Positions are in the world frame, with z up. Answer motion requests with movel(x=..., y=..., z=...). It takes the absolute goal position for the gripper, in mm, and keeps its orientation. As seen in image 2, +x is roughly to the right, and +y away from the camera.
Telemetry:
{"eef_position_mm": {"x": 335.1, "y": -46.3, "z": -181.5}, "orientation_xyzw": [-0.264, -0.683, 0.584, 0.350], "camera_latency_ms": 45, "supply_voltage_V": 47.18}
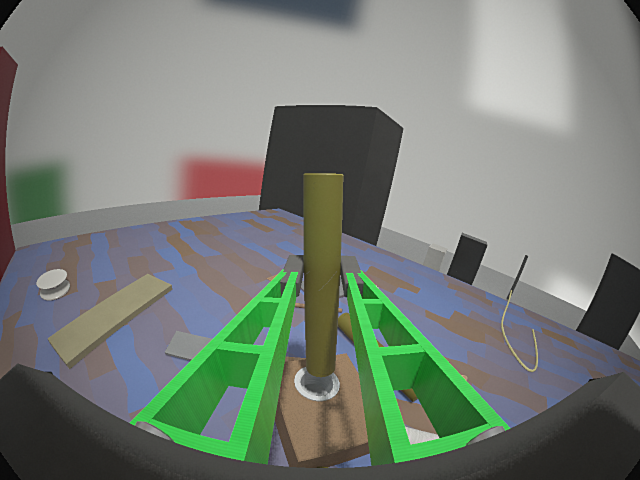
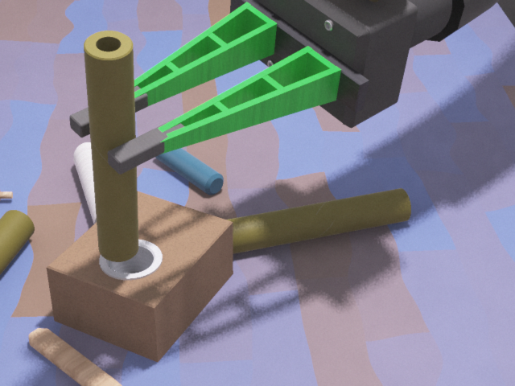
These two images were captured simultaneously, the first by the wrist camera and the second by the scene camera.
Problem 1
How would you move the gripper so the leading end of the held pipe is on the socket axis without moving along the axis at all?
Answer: movel(x=340.0, y=-43.1, z=-181.5)
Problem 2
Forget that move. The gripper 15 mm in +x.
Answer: movel(x=350.1, y=-46.3, z=-181.5)
